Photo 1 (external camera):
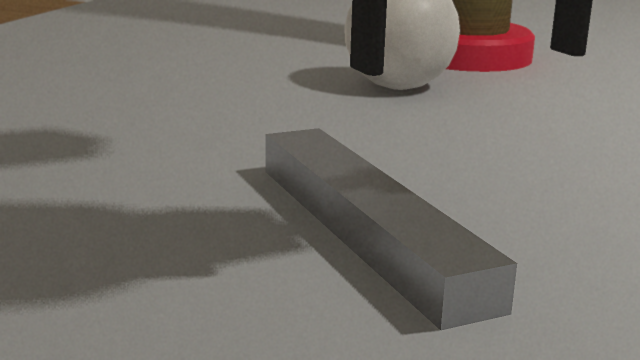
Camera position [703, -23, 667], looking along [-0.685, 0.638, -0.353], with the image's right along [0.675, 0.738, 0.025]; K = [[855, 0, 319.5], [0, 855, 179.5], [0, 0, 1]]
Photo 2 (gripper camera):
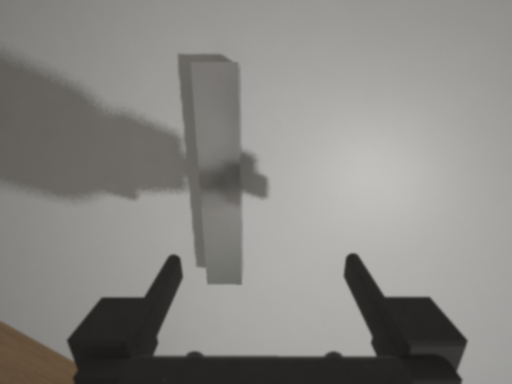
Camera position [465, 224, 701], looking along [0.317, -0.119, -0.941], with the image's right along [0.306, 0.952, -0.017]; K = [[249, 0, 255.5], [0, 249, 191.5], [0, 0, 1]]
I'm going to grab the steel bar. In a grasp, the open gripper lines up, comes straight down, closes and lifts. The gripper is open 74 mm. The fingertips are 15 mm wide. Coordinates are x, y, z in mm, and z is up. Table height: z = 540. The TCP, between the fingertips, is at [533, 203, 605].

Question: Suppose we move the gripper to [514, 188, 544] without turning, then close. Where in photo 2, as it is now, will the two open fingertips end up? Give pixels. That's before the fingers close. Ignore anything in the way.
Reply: [178, 194] and [287, 193]

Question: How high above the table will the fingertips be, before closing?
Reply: 4 mm

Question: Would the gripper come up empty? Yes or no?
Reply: No

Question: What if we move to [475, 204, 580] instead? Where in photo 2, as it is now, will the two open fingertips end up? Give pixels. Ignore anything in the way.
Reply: [151, 139] and [305, 136]

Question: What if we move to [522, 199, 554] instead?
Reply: [192, 206] and [308, 204]

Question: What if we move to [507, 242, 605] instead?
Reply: [244, 194] and [428, 191]
